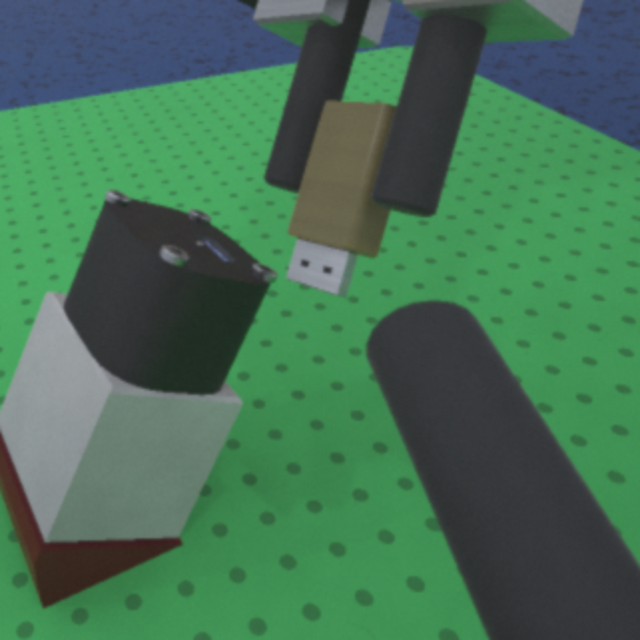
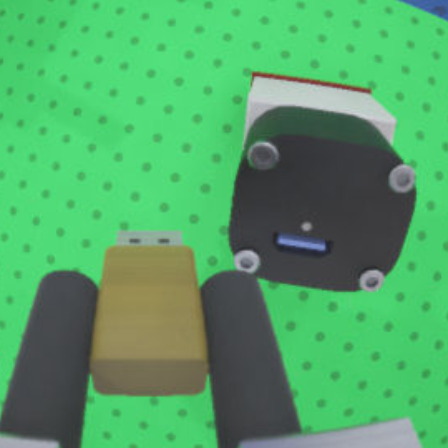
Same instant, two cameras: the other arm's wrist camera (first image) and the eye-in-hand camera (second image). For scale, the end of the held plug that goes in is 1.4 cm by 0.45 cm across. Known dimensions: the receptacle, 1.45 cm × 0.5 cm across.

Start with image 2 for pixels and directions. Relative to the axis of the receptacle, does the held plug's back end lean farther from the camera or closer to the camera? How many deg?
2 degrees farther
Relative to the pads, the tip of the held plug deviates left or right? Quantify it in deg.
0 degrees
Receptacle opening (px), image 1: (217, 248)
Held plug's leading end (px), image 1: (317, 289)
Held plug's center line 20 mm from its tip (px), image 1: (344, 194)
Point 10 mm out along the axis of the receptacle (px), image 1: (233, 211)
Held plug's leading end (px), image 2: (149, 238)
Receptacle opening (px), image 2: (301, 246)
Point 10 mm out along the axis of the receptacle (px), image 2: (303, 269)
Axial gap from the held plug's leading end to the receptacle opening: 8.3 mm
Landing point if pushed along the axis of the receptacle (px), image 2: (159, 221)
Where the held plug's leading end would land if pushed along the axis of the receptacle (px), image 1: (300, 324)
